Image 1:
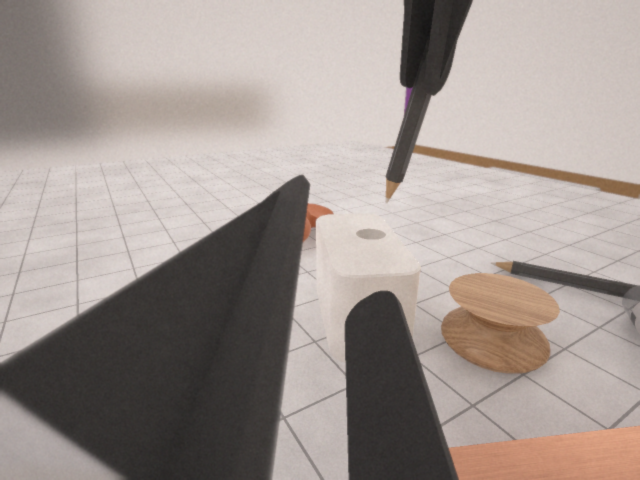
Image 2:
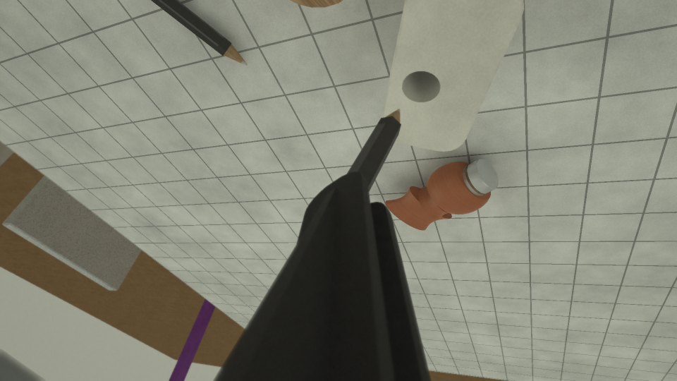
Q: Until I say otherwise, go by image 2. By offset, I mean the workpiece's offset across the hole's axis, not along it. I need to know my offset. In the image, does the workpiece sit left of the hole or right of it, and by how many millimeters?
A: Left of it, 8 mm
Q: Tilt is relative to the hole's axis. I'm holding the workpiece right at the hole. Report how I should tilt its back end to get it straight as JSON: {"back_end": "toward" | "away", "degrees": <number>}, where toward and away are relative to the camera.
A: {"back_end": "away", "degrees": 11}
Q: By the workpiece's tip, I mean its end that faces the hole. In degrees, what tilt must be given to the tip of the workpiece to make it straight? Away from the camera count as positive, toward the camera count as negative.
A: -11°
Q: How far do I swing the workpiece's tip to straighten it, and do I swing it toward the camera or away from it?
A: 11°, toward the camera
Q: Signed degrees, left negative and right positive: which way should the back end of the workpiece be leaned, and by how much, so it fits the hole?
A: +9°
